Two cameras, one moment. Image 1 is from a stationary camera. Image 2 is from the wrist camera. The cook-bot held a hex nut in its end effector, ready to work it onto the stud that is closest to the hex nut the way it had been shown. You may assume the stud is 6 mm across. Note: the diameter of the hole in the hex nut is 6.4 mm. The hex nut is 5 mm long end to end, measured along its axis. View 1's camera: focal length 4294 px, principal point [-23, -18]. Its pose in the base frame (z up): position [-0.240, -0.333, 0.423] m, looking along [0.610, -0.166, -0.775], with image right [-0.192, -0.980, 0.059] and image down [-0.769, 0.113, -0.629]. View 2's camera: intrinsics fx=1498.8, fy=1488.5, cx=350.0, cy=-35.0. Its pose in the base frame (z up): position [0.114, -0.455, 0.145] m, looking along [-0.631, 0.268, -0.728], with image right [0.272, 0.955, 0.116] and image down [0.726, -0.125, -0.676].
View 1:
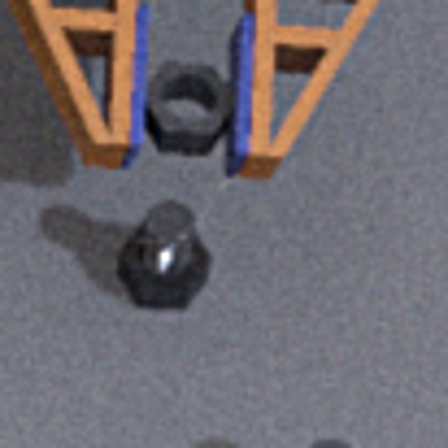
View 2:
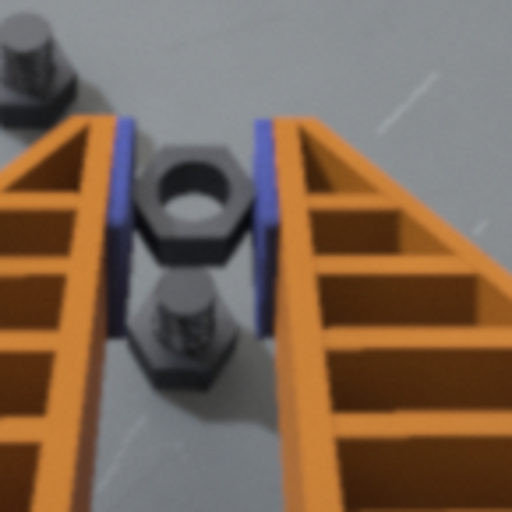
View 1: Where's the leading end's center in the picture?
[183, 122]

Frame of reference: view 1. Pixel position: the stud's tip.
[171, 219]

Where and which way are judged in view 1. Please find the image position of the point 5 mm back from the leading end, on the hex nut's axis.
[188, 97]

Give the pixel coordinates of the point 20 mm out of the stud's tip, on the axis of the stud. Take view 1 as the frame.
[187, 116]

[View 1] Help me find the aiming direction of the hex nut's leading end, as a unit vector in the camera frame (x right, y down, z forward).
[-0.09, 0.60, 0.80]

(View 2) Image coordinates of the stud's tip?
[186, 289]

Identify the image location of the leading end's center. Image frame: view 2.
[193, 224]

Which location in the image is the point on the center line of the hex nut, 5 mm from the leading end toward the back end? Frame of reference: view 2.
[193, 190]

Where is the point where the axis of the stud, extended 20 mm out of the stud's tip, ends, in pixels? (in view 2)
[194, 171]

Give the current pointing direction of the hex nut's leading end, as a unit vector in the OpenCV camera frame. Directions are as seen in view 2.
[-0.08, 0.70, 0.71]

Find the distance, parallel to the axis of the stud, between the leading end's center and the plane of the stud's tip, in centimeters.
1.55 cm

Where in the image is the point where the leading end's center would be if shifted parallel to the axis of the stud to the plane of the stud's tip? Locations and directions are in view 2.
[186, 312]

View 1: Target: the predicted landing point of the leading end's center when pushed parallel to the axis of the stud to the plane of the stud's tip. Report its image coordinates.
[170, 202]

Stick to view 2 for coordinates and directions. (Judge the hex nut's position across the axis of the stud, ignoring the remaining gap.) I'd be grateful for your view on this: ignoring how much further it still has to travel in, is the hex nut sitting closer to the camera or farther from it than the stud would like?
closer

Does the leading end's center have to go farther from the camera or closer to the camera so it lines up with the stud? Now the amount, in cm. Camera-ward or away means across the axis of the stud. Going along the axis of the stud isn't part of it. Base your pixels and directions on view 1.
closer, 0.25 cm

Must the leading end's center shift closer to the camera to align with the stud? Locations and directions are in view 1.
yes

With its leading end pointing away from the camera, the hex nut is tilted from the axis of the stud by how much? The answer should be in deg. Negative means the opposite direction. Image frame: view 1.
1.8

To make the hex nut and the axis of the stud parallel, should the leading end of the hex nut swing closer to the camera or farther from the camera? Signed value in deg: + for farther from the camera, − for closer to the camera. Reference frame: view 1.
-1.8
